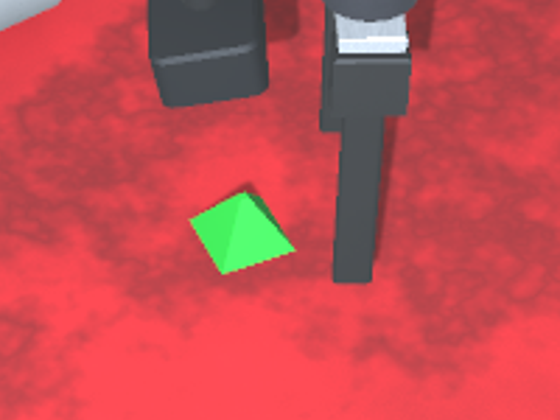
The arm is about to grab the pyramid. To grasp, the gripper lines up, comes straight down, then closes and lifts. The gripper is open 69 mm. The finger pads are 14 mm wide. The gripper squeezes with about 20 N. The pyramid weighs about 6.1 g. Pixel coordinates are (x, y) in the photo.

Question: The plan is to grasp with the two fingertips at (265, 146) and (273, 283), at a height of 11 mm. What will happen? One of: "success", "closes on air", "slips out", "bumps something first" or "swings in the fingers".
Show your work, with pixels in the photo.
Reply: Way in: clear.
The fingers overlap it by 9 mm from their tips.
They meet a corner or a slope.
That's too steep for friction to hold.
Answer: slips out
